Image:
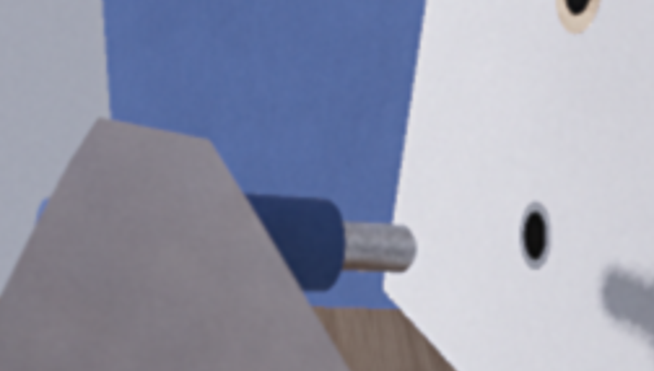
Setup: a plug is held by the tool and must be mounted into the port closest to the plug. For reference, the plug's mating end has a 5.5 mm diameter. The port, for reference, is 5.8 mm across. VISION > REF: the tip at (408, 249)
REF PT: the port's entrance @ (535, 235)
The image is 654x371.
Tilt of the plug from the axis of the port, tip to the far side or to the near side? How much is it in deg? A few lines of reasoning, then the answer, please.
If it were straight, the plug would be seen about 68° from end-on
It's seen about 58° from end-on
Its back end leans 68 - 58 = 10° to the near side, so its tip points to the far side
So: Far side, 10 deg

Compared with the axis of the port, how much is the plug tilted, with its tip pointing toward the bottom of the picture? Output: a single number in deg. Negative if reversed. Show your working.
Tip at (408, 249)
10 mm back along its center line: (330, 245)
If it were straight, that would be at (323, 245)
The difference has a component of 0.8 px toward the top of the picture
At about 9.09 px/mm, that's 0.8 / 9.09 = 0.1 mm
Its back end leans asin(0.1 / 10) = 1° that way, so its tip points toward the bottom of the picture
So: 1

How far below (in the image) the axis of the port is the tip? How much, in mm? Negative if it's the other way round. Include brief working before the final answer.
Tip at (408, 249), port at (535, 235)
Gap along the axis ≈ 16.1 mm
Pushed straight in, it lands at (539, 254)
Its miss has a component of 18.7 px toward the bottom of the picture
Scale that way ≈ 8.71 px/mm
Offset = 18.7 / 8.71 = 2.1 mm
So: 2.1
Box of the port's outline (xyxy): [523, 210, 547, 260]
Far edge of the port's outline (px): (523, 235)
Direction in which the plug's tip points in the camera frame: [0.92, 0.09, 0.37]
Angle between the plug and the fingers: 71 deg
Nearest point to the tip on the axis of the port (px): (404, 229)
